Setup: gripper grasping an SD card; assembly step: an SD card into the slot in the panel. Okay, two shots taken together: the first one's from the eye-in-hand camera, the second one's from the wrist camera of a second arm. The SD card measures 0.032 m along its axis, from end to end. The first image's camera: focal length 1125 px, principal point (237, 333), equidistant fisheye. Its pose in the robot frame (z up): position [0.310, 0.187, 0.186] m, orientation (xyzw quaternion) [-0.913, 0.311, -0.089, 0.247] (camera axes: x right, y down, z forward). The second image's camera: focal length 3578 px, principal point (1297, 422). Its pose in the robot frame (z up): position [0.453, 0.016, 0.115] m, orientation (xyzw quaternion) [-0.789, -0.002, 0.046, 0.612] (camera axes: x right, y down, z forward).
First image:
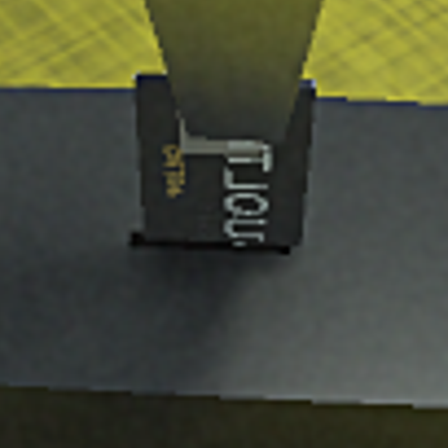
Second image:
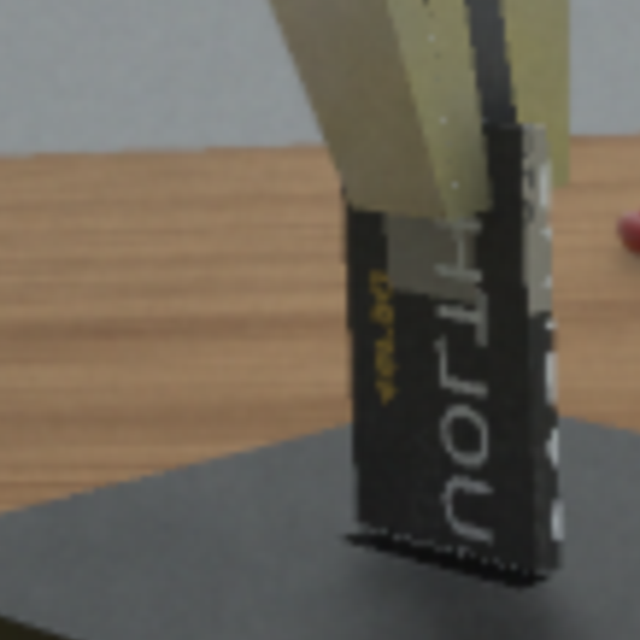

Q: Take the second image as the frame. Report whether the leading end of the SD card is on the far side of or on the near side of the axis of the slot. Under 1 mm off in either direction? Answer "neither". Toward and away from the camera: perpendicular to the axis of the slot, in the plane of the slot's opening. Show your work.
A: The second image: lower end at (456, 546), slot at (441, 558)
The first image: lower end at (222, 237), slot at (209, 242)
Let g be the gap along the axis, d the offset away from the second image's camera, and s the offset to the right in the second image
s ≈ 1.1 mm
In the second image it looks 0.7 mm out along the axis: 0.97 g + 0.26 d = 0.7
In the first image it looks 2.0 mm across the axis (right is positive): -0.81 d + 0.58 s = 2.0
Solving: g = 1.2 mm, d = -1.7 mm
Answer: Near side
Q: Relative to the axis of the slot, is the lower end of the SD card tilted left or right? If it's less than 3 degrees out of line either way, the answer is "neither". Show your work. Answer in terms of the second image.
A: Lower end at (456, 546)
20 mm back along its center line: (445, 279)
If it were straight, that would be at (421, 282)
The difference has a component of 24.9 px right
At about 14.11 px/mm, that's 24.9 / 14.11 = 1.8 mm
Its tail end leans asin(1.8 / 20) = 5° that way, so its lower end points left
Answer: Left
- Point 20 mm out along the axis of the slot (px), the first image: (208, 159)
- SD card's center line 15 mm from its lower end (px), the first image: (223, 168)
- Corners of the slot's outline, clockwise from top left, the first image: (130, 230), (291, 237), (290, 254), (128, 246)
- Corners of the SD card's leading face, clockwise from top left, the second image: (356, 524), (380, 520), (561, 570), (537, 574)
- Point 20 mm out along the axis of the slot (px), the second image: (406, 296)
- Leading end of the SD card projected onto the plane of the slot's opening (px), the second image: (458, 562)
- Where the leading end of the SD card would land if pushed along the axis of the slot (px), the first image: (222, 242)
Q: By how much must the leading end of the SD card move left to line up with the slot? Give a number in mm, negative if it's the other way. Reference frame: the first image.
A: 2.0
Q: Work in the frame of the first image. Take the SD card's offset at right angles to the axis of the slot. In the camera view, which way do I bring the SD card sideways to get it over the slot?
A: To the left
